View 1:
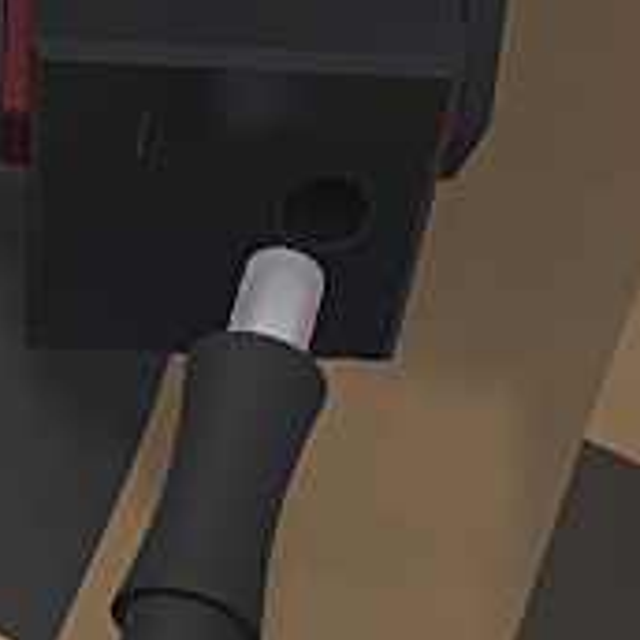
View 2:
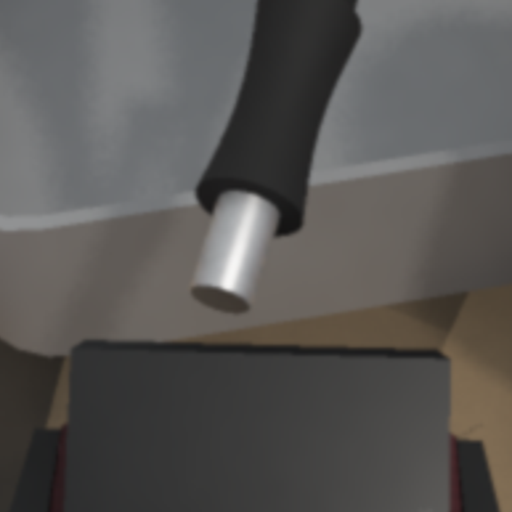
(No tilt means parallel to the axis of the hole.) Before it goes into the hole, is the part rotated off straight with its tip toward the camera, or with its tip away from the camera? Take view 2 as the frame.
It's rotated with its tip toward the camera.

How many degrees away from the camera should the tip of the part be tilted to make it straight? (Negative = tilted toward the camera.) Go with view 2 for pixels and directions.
8°

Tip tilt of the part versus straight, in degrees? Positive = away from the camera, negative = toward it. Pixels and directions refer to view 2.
-8°

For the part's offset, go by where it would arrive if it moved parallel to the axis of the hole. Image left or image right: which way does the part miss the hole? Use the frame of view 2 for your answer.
Image right

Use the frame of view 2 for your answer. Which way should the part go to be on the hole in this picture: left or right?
left

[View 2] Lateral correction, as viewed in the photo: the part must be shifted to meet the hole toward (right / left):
Left

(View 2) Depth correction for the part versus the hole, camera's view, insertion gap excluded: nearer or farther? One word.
farther

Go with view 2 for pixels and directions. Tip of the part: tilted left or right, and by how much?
Left by 15°
